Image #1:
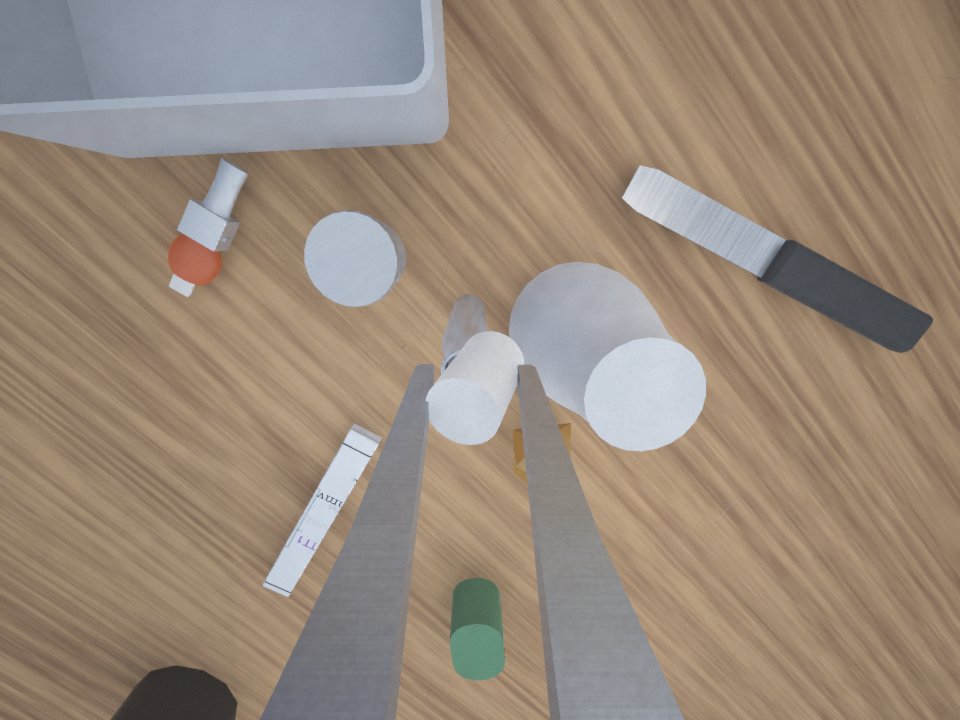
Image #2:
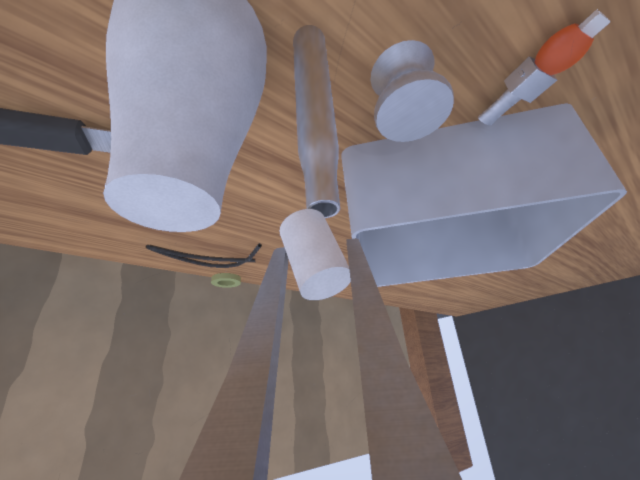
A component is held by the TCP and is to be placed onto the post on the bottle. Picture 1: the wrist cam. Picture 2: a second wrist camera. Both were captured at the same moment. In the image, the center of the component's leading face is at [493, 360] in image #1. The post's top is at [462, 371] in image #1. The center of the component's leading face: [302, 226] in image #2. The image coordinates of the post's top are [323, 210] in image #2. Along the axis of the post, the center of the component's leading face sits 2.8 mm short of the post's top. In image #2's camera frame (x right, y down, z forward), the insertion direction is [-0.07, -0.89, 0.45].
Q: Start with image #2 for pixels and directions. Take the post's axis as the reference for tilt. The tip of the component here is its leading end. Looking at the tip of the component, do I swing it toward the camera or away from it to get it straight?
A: Toward

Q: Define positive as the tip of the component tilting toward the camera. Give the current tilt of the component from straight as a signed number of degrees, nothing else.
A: -13.2
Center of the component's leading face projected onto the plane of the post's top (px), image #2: [302, 219]

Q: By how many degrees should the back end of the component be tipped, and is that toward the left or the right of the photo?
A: 15.5°, toward the left.
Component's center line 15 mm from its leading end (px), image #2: [316, 260]
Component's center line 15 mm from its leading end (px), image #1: [475, 389]

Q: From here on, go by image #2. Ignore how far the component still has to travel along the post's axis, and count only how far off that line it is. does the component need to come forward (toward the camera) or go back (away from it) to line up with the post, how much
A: forward, 4.9 mm

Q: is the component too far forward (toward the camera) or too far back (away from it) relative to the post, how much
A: too far back, 4.9 mm
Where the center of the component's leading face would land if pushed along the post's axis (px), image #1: [492, 356]
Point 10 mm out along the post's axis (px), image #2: [325, 237]

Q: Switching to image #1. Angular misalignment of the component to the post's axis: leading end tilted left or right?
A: Right
